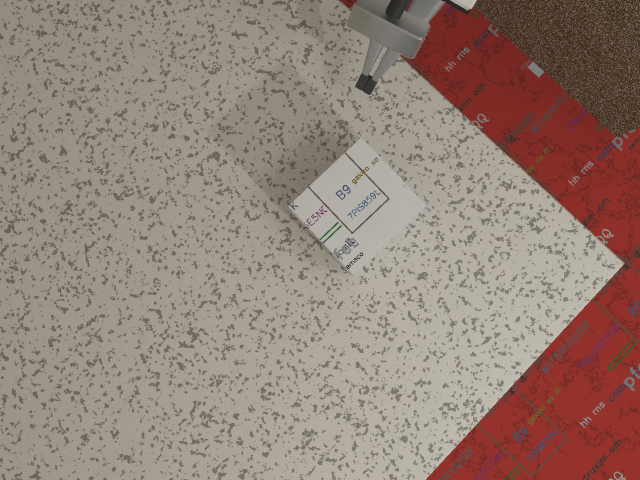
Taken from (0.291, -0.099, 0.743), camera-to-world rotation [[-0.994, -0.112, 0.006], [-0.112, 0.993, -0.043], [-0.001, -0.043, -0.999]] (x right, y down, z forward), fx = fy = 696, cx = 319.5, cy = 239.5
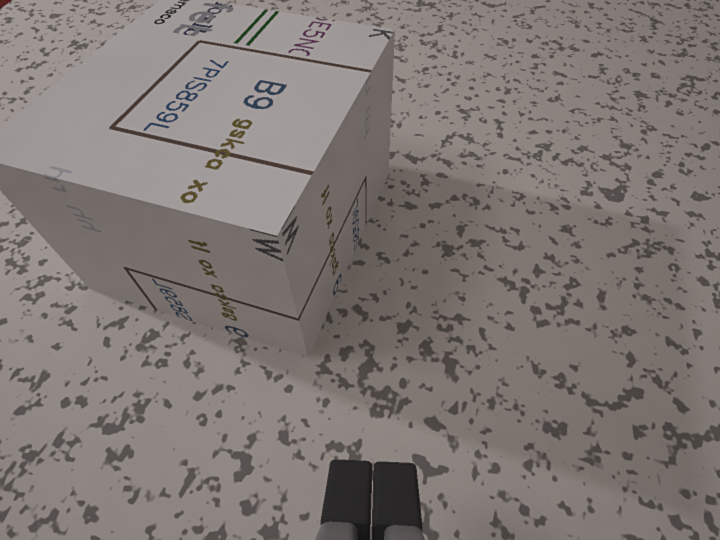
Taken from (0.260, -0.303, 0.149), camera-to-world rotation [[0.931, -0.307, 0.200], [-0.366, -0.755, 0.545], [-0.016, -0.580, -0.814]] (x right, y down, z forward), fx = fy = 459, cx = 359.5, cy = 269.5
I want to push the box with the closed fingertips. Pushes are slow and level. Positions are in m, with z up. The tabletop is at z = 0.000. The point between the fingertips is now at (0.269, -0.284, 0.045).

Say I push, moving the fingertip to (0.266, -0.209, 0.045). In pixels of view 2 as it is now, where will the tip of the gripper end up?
(268, 227)

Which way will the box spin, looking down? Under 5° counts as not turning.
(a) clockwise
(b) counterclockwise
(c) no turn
c

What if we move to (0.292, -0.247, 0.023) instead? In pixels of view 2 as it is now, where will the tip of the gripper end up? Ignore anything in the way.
(395, 339)

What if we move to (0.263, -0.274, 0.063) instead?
(323, 411)

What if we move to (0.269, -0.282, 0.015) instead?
(368, 491)

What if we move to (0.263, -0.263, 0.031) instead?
(319, 413)

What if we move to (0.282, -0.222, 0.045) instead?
(331, 242)

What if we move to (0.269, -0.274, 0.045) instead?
(355, 431)

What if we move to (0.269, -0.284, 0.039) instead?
(372, 482)
